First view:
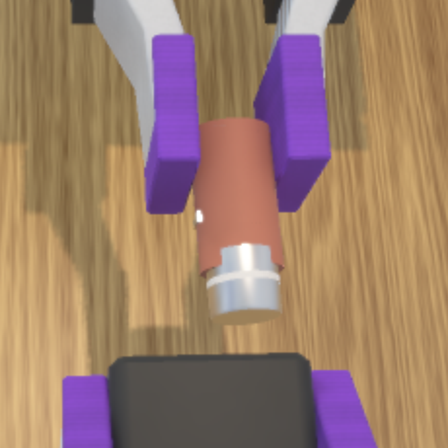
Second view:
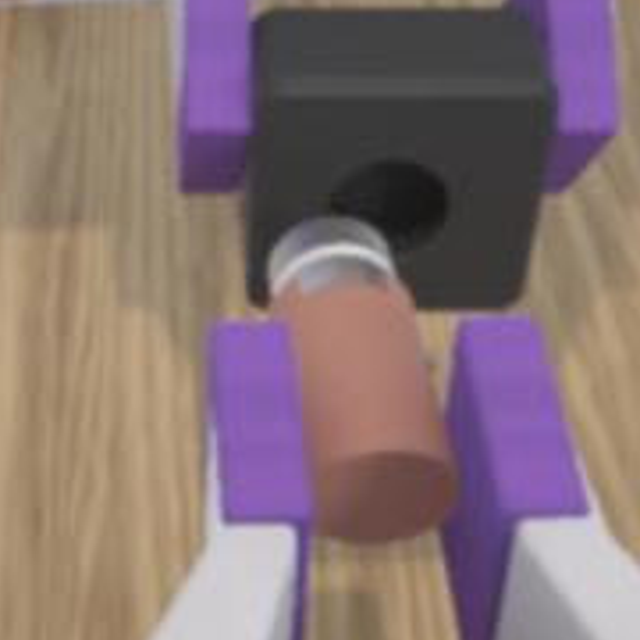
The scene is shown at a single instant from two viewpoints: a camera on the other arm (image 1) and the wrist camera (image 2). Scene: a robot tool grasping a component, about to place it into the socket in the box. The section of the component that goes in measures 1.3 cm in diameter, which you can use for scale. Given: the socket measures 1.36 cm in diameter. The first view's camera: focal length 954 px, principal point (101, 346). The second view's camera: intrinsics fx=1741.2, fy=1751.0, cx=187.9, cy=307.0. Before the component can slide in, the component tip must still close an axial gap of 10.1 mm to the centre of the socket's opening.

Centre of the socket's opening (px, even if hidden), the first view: (205, 374)
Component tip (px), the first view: (246, 317)
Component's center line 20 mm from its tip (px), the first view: (236, 211)
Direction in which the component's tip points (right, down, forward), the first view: [0.06, 0.98, -0.20]
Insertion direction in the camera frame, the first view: [0.03, 0.97, -0.24]
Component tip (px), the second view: (328, 264)
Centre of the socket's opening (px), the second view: (388, 212)
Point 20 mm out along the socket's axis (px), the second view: (412, 328)
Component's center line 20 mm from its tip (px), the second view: (355, 386)
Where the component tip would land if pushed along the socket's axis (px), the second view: (319, 207)
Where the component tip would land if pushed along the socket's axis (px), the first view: (249, 372)
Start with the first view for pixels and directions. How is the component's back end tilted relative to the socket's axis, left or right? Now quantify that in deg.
2° left
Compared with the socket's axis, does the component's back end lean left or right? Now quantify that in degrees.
2° left
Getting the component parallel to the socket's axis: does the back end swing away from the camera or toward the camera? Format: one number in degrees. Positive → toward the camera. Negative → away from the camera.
-2
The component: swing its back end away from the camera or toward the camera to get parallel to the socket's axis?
Away
